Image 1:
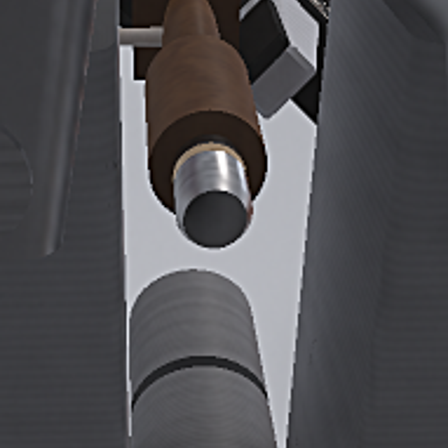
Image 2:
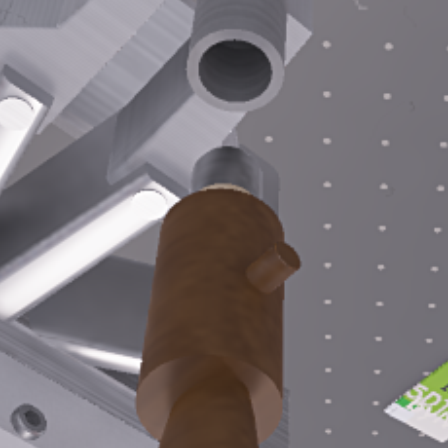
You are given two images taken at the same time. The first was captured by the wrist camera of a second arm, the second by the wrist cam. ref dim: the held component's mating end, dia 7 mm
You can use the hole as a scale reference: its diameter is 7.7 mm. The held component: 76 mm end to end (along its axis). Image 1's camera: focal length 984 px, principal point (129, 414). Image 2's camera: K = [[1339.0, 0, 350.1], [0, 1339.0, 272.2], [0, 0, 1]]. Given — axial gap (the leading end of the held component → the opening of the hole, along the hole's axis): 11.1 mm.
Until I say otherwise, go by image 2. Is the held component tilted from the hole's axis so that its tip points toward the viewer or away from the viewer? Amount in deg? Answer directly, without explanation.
0°
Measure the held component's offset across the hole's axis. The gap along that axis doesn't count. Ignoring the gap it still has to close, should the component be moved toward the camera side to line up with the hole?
Yes
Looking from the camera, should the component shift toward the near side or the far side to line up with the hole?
Near side
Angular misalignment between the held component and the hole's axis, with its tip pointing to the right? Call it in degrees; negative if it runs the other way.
-1
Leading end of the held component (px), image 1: (215, 220)
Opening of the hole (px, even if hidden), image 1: (190, 323)
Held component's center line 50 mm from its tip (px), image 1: (189, 38)
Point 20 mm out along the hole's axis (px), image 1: (179, 209)
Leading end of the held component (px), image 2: (227, 169)
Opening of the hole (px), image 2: (235, 71)
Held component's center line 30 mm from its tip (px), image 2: (210, 385)
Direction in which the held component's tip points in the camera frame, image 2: [-0.02, -0.65, 0.76]
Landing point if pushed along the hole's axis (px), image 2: (234, 106)
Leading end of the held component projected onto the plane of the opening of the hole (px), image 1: (225, 286)
